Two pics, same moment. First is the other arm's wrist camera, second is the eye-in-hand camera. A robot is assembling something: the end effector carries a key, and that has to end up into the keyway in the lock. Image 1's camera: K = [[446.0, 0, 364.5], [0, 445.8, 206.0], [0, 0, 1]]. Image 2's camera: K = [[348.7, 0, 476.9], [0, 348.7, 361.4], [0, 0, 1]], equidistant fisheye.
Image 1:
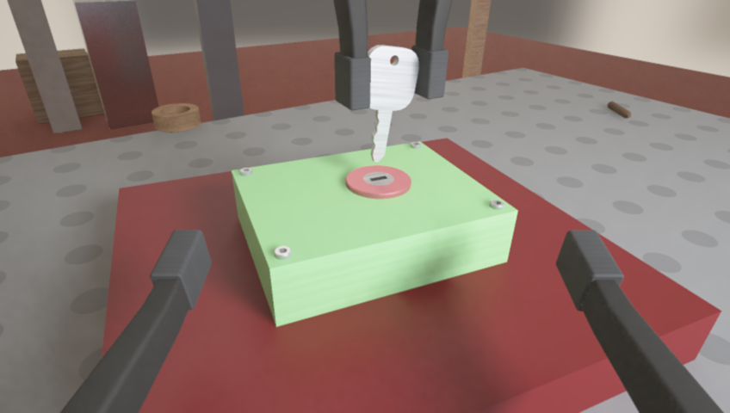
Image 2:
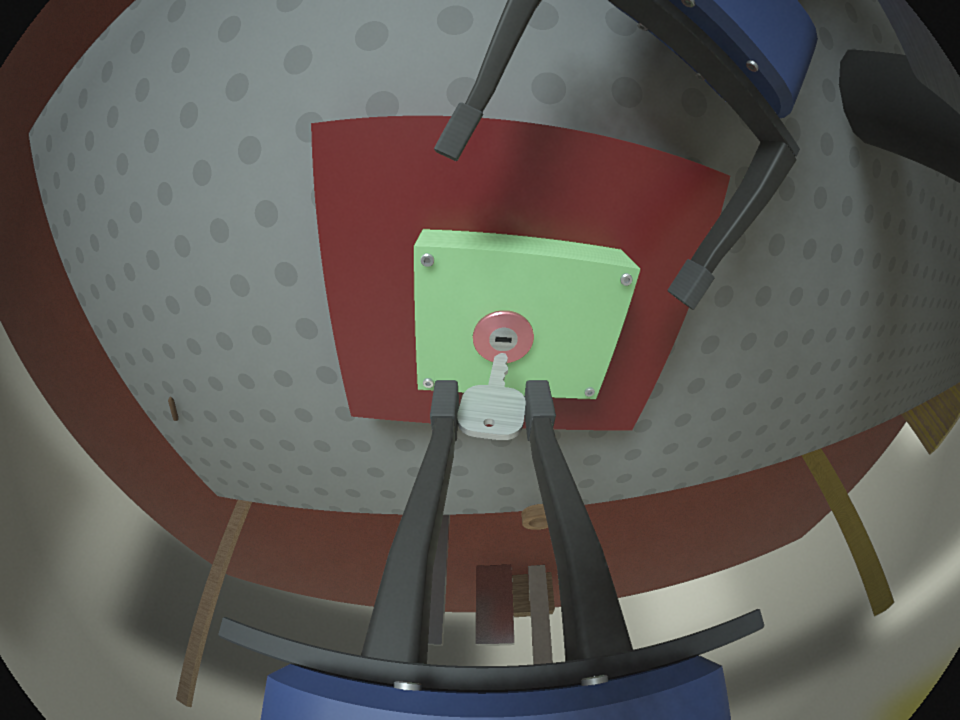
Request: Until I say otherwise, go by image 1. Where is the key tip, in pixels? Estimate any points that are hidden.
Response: (375, 161)

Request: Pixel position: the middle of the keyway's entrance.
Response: (378, 178)

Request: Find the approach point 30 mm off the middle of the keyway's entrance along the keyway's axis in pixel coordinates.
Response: (380, 108)

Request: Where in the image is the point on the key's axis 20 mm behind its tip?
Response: (383, 113)

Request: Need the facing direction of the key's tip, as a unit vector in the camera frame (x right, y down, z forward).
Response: [-0.15, 0.90, 0.40]

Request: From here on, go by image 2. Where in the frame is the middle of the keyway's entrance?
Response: (503, 339)

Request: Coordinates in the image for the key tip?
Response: (503, 355)

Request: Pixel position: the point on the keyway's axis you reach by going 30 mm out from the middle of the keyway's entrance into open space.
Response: (507, 384)

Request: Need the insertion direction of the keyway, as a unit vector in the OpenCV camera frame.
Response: [0.01, -0.61, 0.79]

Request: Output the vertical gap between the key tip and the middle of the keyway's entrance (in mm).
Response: 6.4

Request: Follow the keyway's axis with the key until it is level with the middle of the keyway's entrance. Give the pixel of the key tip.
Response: (502, 346)

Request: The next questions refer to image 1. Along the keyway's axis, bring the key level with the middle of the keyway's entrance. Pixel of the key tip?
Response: (374, 174)

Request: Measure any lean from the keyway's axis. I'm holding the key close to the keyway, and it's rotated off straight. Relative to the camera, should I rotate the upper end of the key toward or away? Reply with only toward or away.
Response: toward

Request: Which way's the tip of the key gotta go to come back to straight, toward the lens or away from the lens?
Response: Away

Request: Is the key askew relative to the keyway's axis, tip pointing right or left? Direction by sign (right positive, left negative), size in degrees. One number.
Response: -8

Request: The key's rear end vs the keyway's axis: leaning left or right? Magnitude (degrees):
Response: 8° right

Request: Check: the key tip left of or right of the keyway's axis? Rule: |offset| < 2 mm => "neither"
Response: neither

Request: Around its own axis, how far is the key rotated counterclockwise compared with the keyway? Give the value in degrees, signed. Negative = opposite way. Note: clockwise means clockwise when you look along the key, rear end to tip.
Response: 5

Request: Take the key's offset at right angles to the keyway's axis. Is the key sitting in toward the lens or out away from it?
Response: out

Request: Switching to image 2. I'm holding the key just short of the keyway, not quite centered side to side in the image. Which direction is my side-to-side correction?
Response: Rightward.

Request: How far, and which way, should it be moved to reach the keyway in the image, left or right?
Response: 0.8 mm right

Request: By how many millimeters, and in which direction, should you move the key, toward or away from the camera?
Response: 3.7 mm toward the camera

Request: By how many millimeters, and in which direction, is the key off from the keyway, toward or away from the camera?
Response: 3.7 mm away from the camera
